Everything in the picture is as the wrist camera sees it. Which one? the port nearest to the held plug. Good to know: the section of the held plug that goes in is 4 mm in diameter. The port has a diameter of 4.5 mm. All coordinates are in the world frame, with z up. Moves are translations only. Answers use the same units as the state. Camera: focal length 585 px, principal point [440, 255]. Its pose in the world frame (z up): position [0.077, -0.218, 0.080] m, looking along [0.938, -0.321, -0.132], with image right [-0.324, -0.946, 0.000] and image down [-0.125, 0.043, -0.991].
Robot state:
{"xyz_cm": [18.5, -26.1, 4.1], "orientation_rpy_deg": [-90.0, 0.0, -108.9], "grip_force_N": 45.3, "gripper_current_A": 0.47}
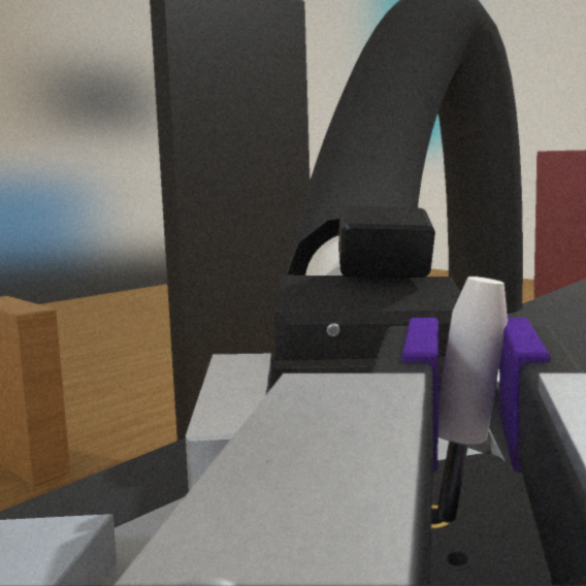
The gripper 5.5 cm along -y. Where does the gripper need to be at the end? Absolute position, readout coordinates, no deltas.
[18.5, -31.6, 4.1]

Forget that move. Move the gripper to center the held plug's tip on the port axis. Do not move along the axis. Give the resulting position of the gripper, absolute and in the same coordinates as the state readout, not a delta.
[18.4, -26.3, 4.1]

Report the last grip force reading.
45.3 N
